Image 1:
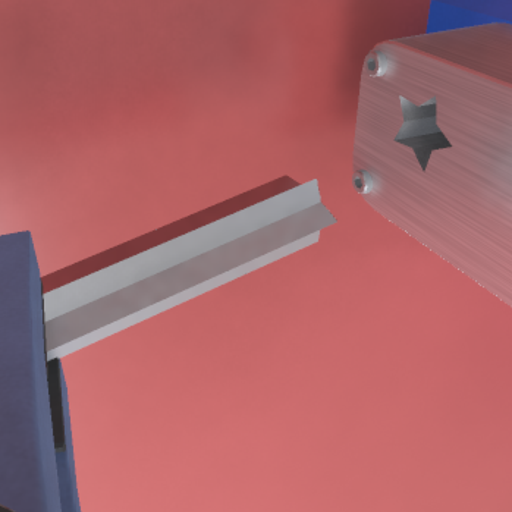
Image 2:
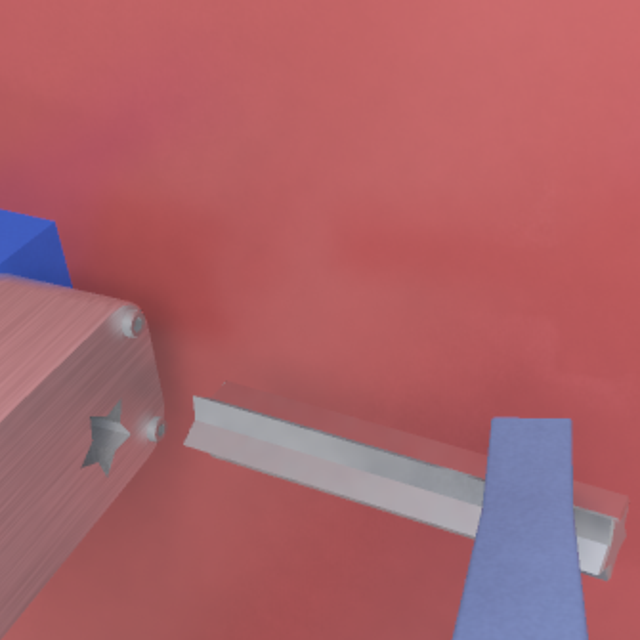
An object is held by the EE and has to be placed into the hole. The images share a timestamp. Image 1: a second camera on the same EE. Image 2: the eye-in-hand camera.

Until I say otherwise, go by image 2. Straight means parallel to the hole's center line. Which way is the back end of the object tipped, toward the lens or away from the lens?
Toward the lens
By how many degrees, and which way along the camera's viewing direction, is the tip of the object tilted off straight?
11° away from the camera
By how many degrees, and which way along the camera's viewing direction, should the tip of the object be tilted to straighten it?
11° toward the camera
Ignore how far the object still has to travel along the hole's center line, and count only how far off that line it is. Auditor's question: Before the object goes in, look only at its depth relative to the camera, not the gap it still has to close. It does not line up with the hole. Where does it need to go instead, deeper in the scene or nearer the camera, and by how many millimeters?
Deeper in the scene, 9 mm
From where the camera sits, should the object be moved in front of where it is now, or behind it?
behind
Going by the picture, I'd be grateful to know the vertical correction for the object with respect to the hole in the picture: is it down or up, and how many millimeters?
Down, 8 mm
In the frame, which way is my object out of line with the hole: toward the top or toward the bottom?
top
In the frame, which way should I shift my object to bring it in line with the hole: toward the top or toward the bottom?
bottom
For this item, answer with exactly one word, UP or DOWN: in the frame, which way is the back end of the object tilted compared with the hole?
DOWN
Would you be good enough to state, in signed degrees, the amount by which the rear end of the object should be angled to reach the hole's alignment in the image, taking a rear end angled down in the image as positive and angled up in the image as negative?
-3°
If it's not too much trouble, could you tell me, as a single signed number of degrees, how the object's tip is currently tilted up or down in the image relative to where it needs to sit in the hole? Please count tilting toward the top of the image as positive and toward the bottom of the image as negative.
+3°
